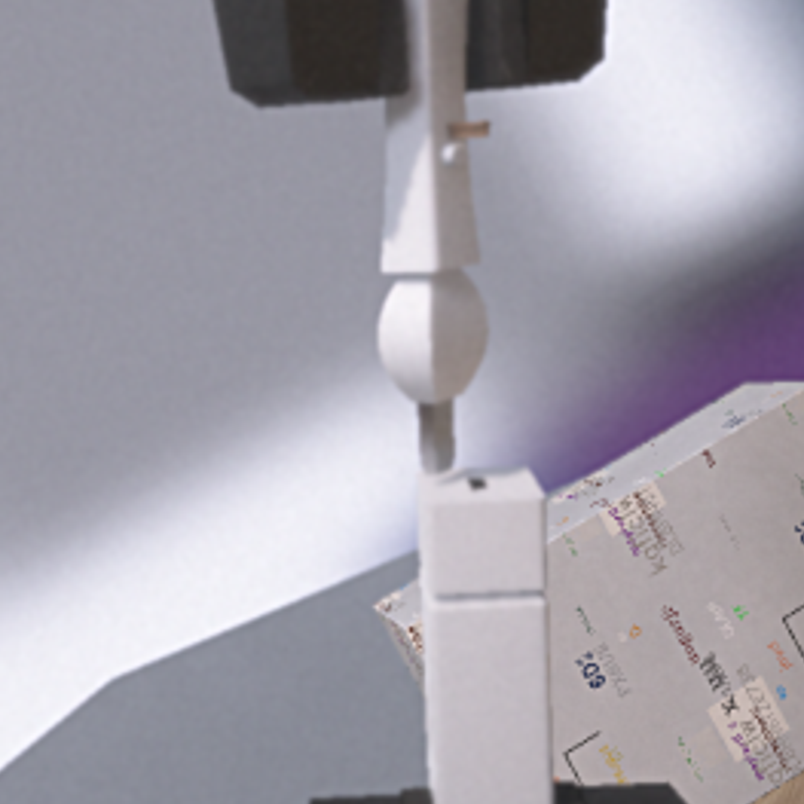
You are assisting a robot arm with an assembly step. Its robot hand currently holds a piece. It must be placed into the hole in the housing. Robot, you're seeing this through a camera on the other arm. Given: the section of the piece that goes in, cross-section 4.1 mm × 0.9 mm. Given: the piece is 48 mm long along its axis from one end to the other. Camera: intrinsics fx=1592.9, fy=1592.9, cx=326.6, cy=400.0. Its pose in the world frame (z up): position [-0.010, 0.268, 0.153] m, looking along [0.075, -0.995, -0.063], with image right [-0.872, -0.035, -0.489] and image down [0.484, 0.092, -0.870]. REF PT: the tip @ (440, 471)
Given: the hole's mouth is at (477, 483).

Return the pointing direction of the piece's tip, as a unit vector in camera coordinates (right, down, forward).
[0.05, 0.99, 0.15]
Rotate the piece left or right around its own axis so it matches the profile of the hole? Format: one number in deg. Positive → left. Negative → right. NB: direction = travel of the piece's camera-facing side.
-32
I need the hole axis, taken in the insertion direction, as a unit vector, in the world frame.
[0.45, -0.06, -0.89]
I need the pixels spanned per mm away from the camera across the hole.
2.9
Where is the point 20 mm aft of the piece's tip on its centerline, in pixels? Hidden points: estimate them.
(429, 193)
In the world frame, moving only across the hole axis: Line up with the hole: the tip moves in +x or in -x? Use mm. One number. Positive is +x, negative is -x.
-2.3
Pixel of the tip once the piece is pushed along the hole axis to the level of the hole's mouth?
(440, 482)
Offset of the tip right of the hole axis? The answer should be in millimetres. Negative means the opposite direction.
-2.6
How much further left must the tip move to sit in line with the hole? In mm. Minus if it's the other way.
-2.6
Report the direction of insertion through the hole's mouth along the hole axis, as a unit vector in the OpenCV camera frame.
[0.05, 0.99, 0.15]
